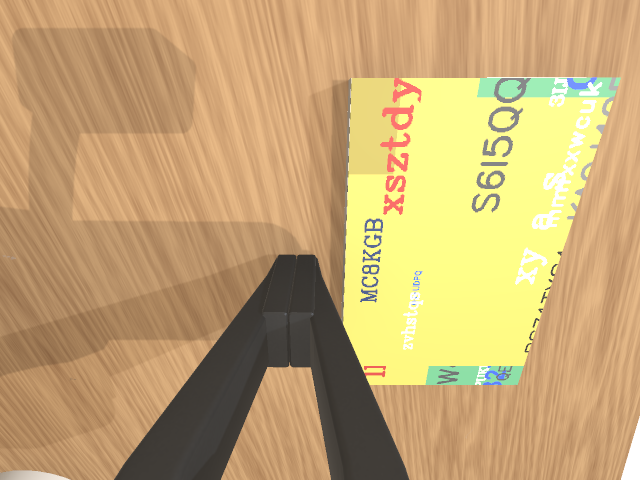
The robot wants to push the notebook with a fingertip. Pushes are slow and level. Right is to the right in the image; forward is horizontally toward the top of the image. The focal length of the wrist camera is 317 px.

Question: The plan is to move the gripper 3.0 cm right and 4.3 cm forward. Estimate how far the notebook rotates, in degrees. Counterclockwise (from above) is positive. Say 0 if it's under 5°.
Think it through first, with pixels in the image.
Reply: The push goes from [297, 277] to [370, 182].
In the image, it goes mostly up.
The center of mass is at [446, 257].
The push's line passes left of the center of mass.
Pushing up, left of the center of mass, turns it clockwise.
Answer: -15
